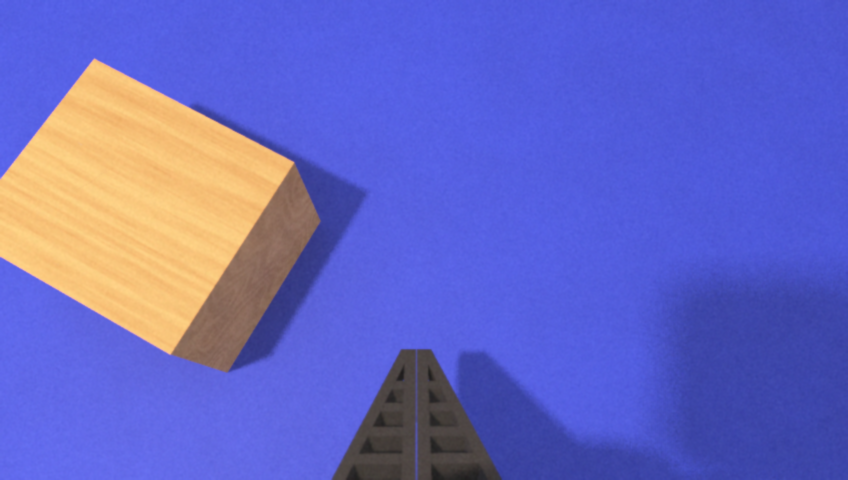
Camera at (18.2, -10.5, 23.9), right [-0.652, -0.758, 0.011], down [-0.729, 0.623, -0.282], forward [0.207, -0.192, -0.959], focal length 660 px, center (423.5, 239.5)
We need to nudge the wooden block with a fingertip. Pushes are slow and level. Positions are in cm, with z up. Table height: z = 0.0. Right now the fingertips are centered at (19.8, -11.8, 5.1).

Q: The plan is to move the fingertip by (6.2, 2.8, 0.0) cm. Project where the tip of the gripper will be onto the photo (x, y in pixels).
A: (206, 256)

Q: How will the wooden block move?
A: It slides along with almost no turn.
